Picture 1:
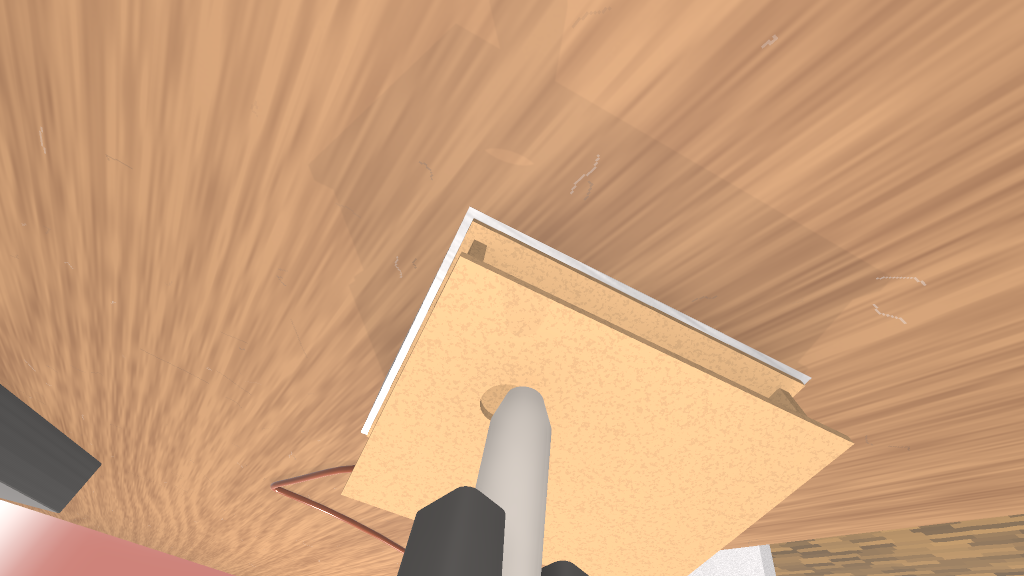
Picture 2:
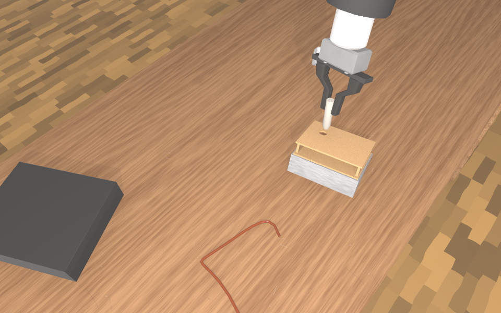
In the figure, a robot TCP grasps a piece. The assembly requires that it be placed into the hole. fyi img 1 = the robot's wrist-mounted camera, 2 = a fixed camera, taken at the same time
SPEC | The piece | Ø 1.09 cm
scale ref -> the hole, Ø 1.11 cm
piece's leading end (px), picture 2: (325, 128)
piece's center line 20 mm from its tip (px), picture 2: (327, 116)
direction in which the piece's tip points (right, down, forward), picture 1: [0.14, -0.53, 0.84]
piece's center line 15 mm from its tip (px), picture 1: (514, 470)
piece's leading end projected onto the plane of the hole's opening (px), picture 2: (325, 131)
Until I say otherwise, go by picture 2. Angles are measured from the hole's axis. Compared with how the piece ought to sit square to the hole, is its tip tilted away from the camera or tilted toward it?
Away from the camera
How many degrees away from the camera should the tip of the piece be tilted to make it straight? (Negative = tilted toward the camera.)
-5.9°
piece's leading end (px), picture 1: (524, 400)
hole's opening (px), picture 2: (323, 133)
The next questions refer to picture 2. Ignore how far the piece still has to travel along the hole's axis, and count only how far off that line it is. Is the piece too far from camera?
Yes
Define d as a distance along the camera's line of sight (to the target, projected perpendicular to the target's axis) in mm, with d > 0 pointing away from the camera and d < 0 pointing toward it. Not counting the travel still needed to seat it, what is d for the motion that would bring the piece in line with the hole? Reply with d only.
-7
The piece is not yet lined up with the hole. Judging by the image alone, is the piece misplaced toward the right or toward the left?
Toward the right
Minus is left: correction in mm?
-2 mm
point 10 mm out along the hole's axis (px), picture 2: (324, 126)
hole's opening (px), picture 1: (506, 405)
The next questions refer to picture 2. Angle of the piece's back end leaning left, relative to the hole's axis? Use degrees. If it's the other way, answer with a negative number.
4.3
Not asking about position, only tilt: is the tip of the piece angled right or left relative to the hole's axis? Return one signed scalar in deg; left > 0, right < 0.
-4.3
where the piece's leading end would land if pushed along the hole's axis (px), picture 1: (524, 383)
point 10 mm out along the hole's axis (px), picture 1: (504, 443)
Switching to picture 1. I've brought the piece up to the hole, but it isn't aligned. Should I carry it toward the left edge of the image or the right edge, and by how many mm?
The left edge, 3 mm
